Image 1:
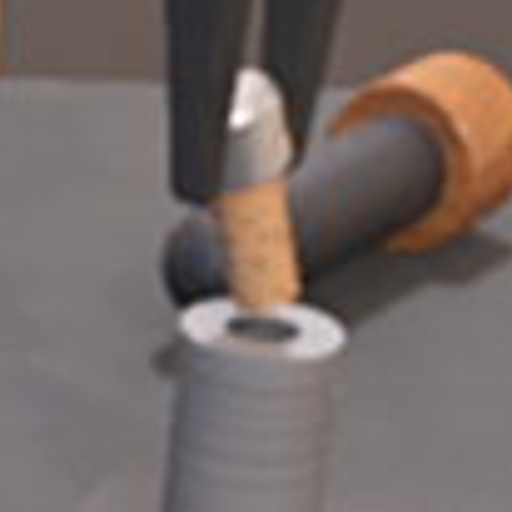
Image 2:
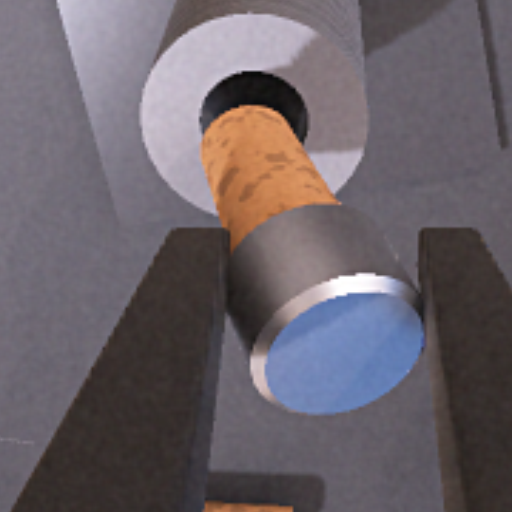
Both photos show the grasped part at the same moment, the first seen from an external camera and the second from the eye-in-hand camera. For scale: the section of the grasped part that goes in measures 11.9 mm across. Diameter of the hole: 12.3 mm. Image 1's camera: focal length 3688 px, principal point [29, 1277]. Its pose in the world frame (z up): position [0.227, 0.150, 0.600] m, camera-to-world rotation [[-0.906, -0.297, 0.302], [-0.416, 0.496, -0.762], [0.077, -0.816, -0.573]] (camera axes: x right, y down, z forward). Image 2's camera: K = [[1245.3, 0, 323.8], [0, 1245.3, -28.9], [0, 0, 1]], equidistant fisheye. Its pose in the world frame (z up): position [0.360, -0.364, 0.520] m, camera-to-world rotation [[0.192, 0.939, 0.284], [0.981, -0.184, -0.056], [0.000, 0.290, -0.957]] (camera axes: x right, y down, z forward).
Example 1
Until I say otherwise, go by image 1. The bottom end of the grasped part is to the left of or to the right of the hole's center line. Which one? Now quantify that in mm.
0.2 mm left

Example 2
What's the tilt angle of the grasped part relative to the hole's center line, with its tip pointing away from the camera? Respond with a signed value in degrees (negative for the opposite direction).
11

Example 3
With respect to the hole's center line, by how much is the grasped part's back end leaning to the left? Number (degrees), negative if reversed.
17

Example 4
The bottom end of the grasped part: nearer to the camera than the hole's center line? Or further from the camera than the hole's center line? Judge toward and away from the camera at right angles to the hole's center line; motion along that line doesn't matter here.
Further
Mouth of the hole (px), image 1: [262, 328]
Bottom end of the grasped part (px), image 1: [265, 294]
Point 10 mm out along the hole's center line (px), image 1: [269, 267]
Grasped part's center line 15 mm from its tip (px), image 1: [246, 209]
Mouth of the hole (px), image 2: [254, 121]
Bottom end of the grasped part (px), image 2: [245, 145]
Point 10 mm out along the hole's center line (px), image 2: [249, 159]
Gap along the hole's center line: 5.3 mm
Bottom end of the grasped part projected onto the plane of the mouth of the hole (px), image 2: [248, 126]
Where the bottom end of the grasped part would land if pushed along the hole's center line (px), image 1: [261, 326]
